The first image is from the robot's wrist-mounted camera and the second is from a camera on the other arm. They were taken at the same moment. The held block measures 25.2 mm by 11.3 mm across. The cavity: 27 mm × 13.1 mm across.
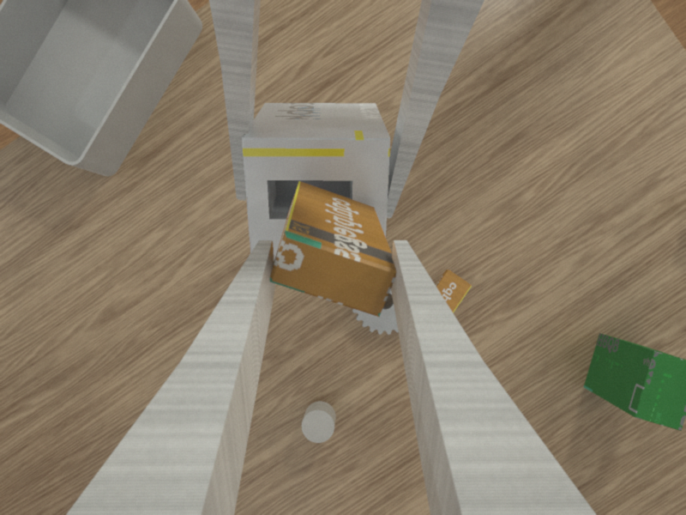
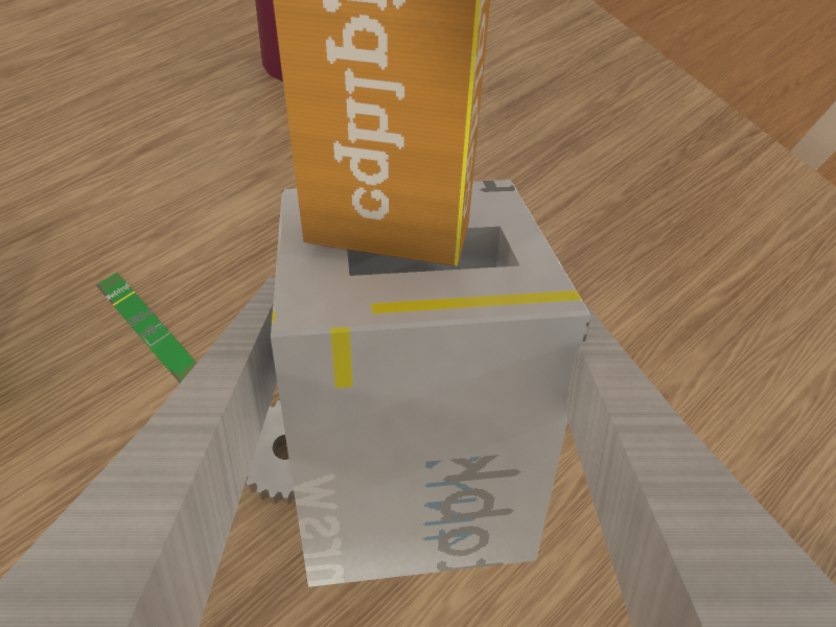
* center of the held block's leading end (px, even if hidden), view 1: [330, 210]
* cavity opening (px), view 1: [310, 200]
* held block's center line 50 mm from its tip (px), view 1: [332, 259]
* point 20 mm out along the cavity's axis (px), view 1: [307, 223]
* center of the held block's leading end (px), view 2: [387, 236]
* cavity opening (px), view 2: [429, 249]
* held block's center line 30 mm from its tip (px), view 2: [386, 55]
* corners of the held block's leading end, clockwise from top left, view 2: [328, 209], [463, 229], [453, 265], [309, 243]
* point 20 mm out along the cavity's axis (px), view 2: [433, 130]
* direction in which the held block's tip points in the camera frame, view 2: [-0.02, 0.72, 0.69]
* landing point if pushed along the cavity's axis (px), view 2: [388, 242]
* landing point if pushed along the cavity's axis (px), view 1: [330, 208]
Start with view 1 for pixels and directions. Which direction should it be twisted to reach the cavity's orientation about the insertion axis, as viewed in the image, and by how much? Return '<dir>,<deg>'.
counterclockwise,20
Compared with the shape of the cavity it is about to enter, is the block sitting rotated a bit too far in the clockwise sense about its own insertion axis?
Yes
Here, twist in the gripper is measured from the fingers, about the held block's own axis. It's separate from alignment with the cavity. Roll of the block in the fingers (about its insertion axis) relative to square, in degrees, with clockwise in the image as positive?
20°
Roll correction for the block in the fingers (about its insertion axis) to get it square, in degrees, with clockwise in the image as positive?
-20°
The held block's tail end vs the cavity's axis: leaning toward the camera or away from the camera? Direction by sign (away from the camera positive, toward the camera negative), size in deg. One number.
-8
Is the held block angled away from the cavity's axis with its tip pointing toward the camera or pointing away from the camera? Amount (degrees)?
away, 8°
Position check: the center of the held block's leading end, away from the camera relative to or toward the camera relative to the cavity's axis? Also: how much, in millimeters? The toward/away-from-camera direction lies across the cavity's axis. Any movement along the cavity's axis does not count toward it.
away, 2.5 mm
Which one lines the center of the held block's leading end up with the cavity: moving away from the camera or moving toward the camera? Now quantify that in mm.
toward, 2.5 mm
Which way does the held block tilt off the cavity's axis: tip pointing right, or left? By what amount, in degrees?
0°
